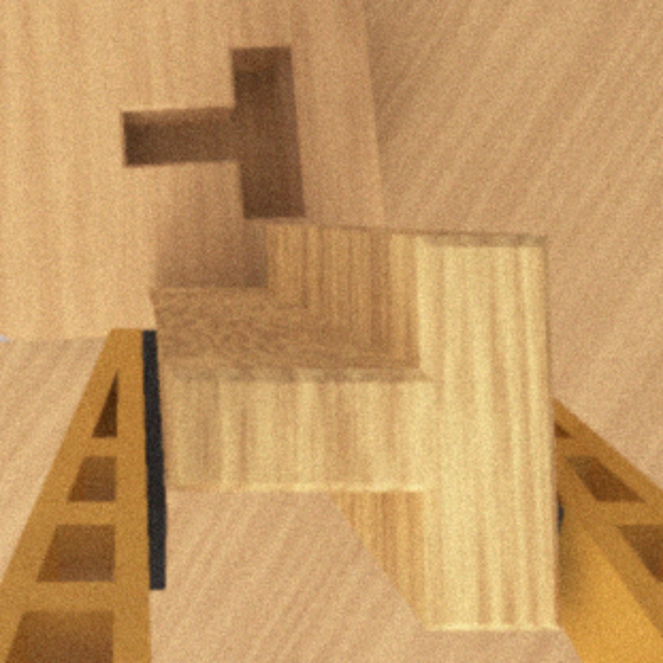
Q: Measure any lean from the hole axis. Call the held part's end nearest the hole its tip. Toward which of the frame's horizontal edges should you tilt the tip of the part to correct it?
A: Toward the bottom edge
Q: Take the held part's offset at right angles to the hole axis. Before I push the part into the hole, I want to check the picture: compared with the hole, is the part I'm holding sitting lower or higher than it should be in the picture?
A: lower
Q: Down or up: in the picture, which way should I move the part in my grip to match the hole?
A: up
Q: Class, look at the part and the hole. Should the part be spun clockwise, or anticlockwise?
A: anticlockwise
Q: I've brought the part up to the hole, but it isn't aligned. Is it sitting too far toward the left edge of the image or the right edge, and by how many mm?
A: The right edge, 5.0 mm
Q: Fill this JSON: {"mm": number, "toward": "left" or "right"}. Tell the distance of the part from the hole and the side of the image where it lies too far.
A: {"mm": 5.0, "toward": "right"}
